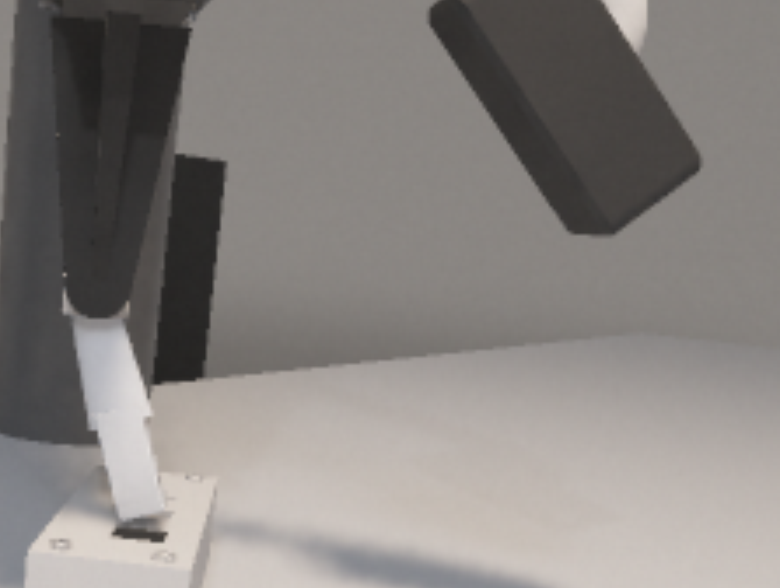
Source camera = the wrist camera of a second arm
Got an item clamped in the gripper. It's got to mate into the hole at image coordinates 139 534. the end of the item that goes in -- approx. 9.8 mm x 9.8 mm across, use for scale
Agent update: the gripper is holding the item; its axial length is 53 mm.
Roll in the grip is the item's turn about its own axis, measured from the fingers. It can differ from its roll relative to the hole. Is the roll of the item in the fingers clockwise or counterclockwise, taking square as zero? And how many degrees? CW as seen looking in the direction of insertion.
Can't tell exactly from this view: somewhere between 10.0° clockwise and 25.0° counterclockwise. I'd look again from closer, or from another side.
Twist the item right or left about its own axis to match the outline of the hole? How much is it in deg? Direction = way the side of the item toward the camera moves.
Unclear from this view: somewhere between 25.0° left and 10.0° right. I'd look again from closer, or from another side.
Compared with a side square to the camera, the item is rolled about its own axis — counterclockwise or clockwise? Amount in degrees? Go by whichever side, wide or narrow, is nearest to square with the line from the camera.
Unclear from this view: probably between 34.0° clockwise and 1.0° counterclockwise. I'd look again from closer, or from another side.
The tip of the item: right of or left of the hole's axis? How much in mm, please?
right, 0.4 mm
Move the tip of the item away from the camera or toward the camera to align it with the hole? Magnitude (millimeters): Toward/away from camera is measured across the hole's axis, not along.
Hard to tell from this view: somewhere between 18.0 mm toward and 4.0 mm toward. A closer look or another angle would help.
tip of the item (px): (143, 513)
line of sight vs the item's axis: 83.2°
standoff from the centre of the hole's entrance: 2.4 mm
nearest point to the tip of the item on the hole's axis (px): (140, 523)
